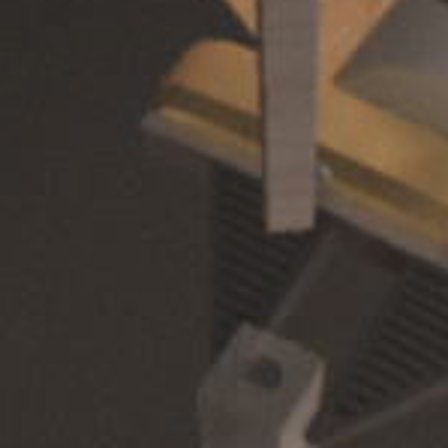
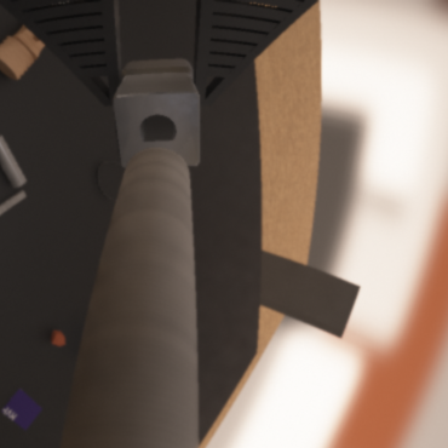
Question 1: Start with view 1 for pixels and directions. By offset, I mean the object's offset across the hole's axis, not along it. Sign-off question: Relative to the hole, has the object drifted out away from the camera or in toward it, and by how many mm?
Out away from the camera, 5.9 mm

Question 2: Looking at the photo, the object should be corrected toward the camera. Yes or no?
Yes

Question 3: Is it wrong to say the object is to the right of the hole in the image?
No

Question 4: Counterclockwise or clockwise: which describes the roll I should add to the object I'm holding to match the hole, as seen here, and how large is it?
Clockwise, 34.3°.

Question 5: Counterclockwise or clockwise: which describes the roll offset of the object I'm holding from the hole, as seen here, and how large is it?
Counterclockwise, 34.3°.

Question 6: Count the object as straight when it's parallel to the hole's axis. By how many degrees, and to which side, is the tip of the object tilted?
1.8° to the right

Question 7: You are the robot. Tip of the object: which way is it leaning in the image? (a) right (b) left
a
